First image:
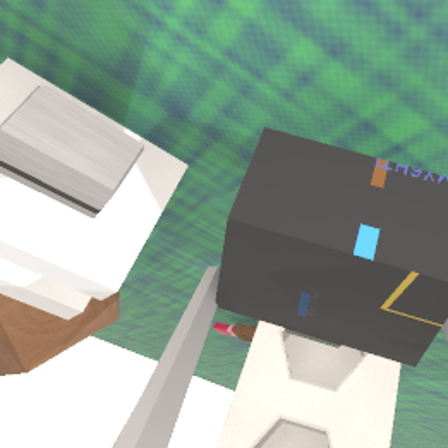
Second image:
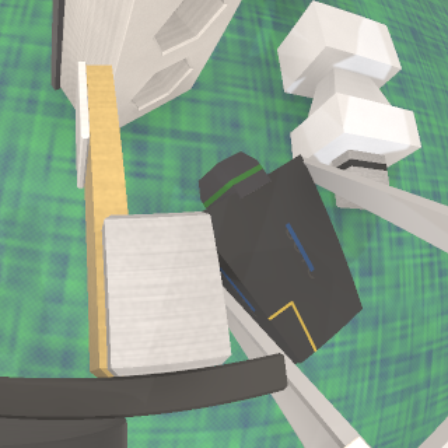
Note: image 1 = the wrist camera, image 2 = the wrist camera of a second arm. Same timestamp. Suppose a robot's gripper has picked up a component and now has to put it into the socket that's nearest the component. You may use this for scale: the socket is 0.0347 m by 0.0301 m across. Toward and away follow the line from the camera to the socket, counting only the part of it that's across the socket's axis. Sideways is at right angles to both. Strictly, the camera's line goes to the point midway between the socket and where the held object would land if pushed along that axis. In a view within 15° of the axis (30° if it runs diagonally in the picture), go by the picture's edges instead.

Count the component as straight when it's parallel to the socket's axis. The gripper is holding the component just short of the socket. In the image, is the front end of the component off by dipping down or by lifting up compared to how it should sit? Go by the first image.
up
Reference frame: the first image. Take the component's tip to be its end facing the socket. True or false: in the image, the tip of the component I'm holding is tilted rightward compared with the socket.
False
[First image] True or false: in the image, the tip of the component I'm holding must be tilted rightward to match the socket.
True
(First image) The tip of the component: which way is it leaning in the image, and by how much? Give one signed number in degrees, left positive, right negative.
4.2°
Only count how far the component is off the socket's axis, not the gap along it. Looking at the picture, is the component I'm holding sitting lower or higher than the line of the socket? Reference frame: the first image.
higher
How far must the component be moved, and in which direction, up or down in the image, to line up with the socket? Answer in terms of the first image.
2.1 mm down
